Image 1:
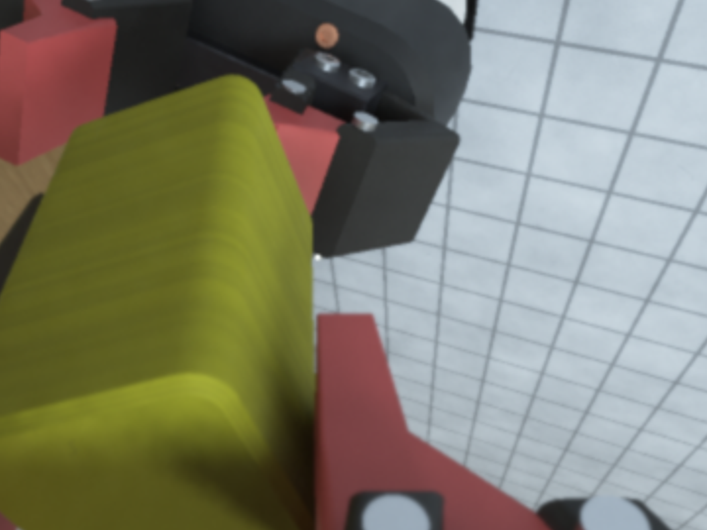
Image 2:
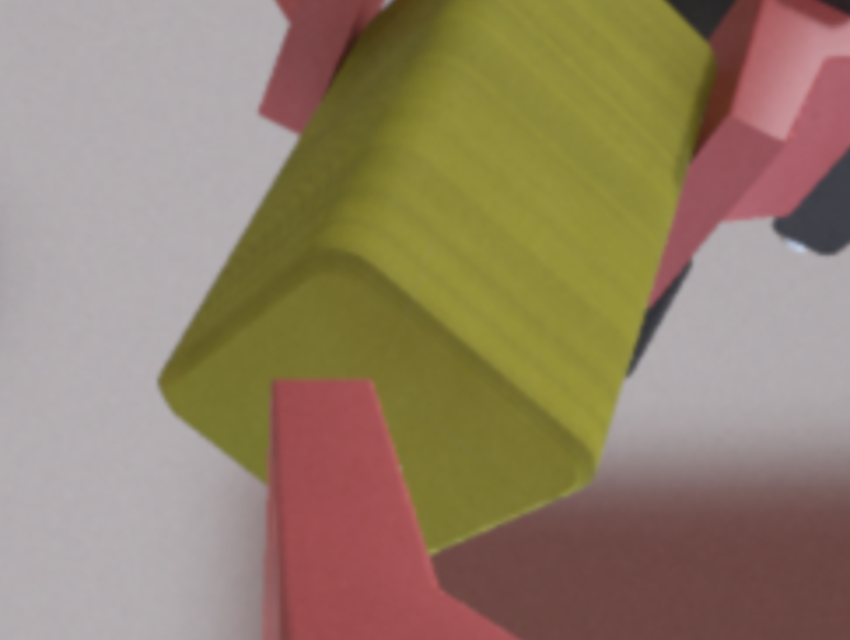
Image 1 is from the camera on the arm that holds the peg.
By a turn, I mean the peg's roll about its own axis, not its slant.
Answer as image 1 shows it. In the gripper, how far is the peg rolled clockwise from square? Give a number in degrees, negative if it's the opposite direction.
-19
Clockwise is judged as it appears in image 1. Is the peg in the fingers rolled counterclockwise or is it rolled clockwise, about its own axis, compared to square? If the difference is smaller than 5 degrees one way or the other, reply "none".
counterclockwise
